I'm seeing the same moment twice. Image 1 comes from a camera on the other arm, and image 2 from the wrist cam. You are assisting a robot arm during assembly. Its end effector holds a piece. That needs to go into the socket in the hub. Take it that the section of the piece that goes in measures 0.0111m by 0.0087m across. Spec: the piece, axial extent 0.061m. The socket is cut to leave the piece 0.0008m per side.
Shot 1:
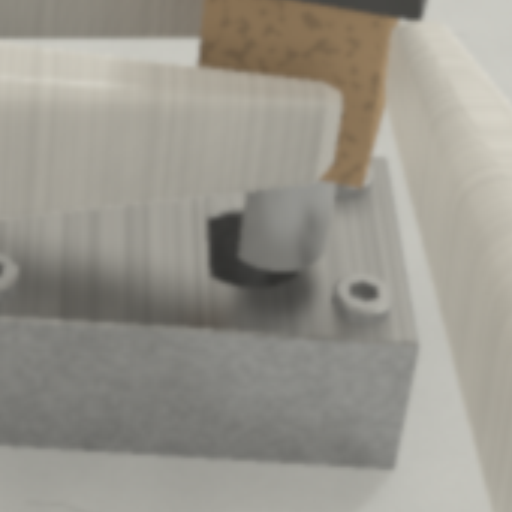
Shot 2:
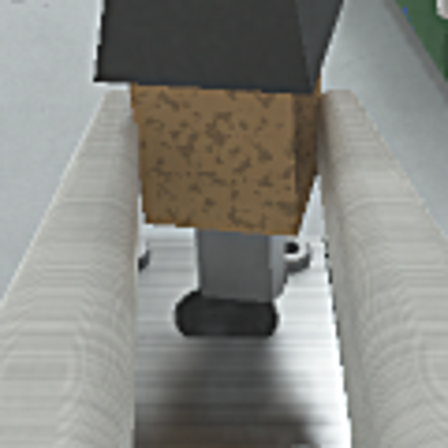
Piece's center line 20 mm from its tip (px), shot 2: (233, 150)
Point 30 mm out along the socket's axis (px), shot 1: (277, 17)
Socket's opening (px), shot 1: (246, 248)
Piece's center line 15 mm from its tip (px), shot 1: (290, 122)
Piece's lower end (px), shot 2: (242, 284)
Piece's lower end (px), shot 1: (275, 242)
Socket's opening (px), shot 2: (226, 315)
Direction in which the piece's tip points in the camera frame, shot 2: [0.08, 0.85, 0.52]

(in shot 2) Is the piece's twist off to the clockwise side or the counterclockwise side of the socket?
clockwise

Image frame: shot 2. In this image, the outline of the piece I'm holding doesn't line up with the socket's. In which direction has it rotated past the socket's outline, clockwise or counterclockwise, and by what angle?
Clockwise, 14°.

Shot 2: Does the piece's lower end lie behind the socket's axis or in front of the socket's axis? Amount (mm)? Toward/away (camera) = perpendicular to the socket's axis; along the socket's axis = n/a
Behind, 2.8 mm

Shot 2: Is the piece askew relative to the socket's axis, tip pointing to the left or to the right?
Right

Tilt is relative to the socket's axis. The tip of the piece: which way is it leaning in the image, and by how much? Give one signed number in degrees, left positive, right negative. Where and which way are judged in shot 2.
-4°
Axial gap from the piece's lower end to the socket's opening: 2.8 mm
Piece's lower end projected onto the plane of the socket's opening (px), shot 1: (272, 262)
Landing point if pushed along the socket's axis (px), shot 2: (242, 302)

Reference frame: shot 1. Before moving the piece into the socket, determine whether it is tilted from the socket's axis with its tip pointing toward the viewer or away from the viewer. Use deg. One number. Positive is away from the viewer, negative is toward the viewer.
-4

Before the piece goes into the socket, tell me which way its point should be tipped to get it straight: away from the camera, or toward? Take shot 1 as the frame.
Away
